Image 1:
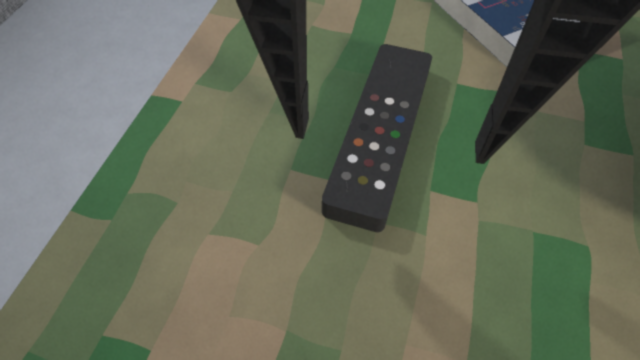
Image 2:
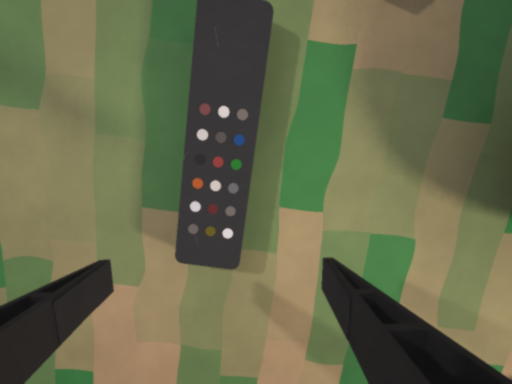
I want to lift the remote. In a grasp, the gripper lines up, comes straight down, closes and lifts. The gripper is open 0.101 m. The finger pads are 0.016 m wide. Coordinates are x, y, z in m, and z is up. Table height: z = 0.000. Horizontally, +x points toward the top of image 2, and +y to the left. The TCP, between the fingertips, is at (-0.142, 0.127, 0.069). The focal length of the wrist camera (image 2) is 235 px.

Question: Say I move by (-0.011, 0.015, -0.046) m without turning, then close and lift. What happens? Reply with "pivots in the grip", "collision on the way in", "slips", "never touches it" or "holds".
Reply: never touches it

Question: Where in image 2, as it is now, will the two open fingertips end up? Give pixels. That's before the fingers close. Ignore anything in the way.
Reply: (132, 255) and (280, 253)

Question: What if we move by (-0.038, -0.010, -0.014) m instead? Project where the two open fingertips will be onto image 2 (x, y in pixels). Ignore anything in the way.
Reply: (151, 324) and (329, 322)

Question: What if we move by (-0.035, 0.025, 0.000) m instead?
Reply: (69, 340) and (270, 337)
